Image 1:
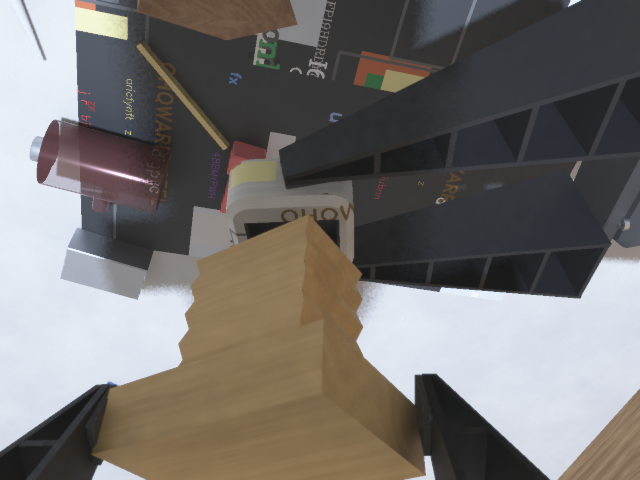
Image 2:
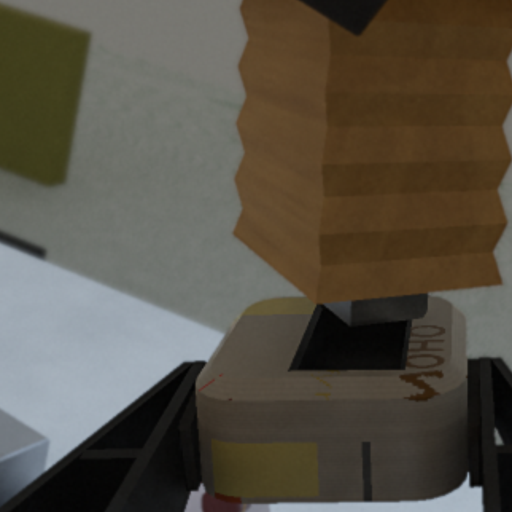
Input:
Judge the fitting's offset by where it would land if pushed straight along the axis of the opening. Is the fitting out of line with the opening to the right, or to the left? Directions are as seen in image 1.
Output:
left
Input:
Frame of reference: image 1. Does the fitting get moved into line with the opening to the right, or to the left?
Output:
right
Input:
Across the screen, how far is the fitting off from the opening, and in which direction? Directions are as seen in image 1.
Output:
3.5 mm to the left
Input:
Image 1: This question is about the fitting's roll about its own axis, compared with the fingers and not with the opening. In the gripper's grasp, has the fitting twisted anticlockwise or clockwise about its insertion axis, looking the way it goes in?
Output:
Anticlockwise
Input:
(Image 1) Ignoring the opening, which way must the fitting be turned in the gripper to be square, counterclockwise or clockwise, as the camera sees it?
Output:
It must be turned clockwise in the gripper.
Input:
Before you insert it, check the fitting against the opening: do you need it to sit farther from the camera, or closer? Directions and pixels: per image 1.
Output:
Closer
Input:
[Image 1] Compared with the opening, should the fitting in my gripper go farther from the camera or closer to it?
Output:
It should go closer to the camera.
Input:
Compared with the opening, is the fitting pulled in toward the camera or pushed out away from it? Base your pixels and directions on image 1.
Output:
Pushed out
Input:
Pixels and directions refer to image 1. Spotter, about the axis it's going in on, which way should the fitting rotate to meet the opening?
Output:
Clockwise
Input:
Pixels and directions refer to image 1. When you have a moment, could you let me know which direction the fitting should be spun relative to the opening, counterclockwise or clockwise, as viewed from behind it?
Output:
Clockwise
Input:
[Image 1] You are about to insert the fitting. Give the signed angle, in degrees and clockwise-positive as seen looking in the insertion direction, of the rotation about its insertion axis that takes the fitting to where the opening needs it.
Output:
+29°
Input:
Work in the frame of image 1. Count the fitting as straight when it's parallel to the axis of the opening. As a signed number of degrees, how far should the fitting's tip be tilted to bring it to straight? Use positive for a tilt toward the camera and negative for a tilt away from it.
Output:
+4°
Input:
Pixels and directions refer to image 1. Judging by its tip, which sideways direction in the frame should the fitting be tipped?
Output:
Left
